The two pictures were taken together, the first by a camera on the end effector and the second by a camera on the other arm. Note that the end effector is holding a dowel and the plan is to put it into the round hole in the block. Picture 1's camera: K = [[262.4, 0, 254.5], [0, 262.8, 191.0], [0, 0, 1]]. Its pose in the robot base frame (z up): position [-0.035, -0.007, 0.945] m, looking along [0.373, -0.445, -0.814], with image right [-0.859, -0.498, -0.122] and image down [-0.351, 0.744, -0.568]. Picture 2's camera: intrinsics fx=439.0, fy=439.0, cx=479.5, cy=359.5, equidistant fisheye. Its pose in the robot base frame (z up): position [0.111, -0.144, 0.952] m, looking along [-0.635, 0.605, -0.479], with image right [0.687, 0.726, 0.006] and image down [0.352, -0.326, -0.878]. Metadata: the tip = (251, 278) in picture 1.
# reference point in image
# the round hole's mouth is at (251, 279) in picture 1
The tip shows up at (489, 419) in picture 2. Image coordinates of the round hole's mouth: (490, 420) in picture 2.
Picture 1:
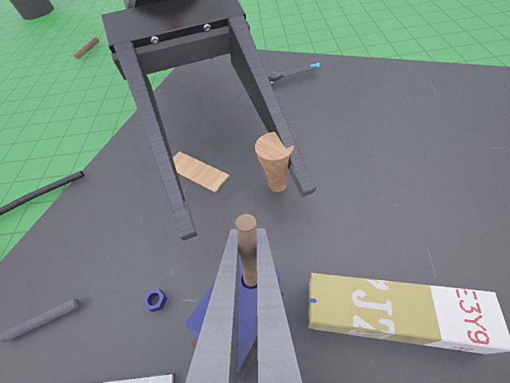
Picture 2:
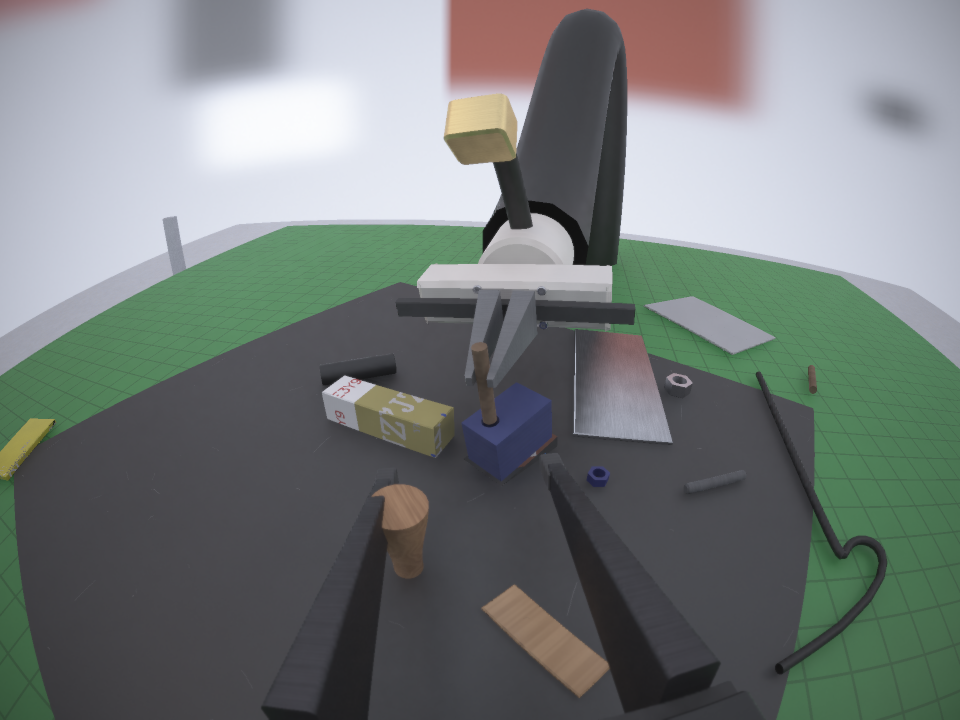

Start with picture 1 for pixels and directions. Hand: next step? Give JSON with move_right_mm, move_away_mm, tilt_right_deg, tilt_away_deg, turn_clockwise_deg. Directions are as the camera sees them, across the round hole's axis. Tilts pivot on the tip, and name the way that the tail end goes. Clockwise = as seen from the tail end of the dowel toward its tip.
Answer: {"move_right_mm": -0.1, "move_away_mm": 0.1, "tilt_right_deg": 0, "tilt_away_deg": 0, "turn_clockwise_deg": 0}
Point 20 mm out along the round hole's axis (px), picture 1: (248, 255)
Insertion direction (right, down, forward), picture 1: [0.03, 0.69, 0.72]
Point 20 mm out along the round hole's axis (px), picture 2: (485, 387)
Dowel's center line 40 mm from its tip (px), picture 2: (479, 347)
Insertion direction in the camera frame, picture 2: [0.12, 0.81, 0.58]
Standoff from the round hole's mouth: 0.8 mm
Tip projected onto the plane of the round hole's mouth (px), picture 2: (490, 420)
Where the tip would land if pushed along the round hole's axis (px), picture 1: (251, 279)
